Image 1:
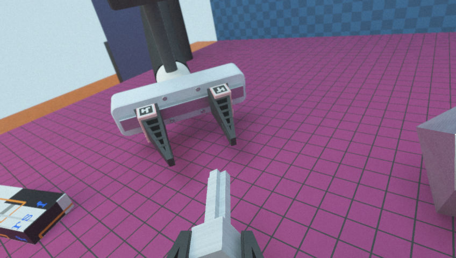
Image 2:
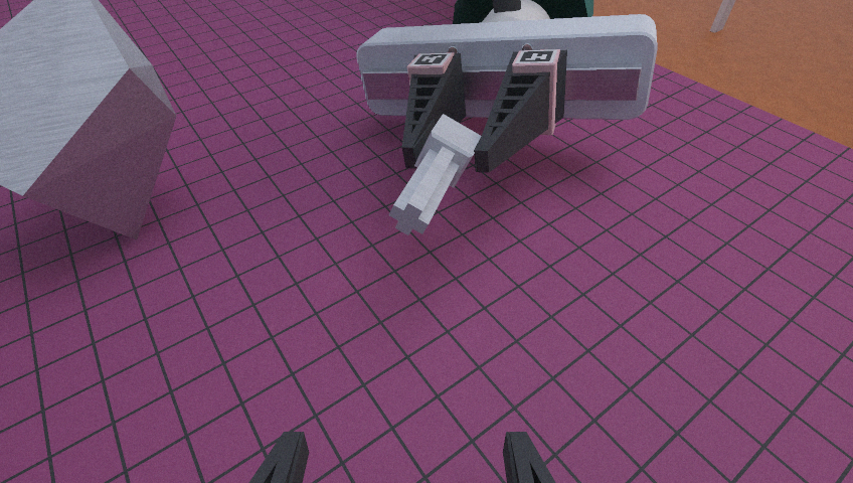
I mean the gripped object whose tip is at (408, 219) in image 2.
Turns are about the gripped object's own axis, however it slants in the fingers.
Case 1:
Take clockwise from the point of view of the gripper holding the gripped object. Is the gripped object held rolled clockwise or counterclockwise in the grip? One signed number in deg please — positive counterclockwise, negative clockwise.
+31
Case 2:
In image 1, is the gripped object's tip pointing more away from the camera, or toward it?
away
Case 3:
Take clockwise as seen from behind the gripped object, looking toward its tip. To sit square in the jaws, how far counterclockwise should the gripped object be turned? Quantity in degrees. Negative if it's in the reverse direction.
-31
